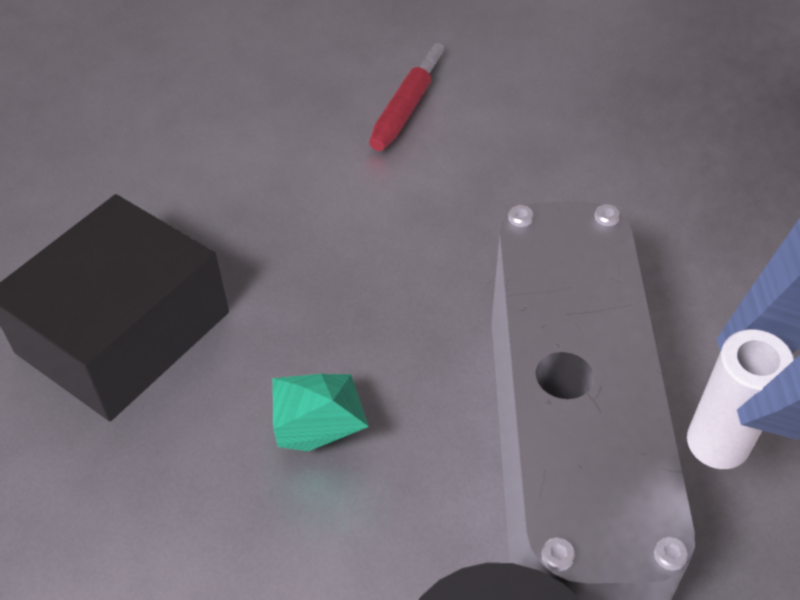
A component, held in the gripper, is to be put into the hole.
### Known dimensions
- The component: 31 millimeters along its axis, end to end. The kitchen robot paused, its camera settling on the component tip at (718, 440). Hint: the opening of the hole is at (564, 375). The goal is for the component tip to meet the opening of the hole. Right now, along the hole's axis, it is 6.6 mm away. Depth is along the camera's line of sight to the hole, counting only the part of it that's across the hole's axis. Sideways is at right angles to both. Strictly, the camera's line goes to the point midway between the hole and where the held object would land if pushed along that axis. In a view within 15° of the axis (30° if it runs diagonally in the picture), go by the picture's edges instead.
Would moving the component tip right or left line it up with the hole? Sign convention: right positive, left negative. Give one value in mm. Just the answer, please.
-34
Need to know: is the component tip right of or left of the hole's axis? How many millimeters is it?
Right, 34 mm
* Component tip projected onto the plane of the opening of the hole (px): (711, 457)
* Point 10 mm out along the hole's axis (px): (570, 347)
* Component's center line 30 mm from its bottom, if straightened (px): (759, 350)
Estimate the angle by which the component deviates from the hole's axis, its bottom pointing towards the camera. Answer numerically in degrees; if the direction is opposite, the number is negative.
-5
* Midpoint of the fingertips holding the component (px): (752, 390)
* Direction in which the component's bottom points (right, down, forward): [0.04, 0.58, 0.82]
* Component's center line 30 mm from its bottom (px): (756, 361)
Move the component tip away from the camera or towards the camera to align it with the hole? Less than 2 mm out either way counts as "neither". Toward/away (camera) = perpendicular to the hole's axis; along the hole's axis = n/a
Away
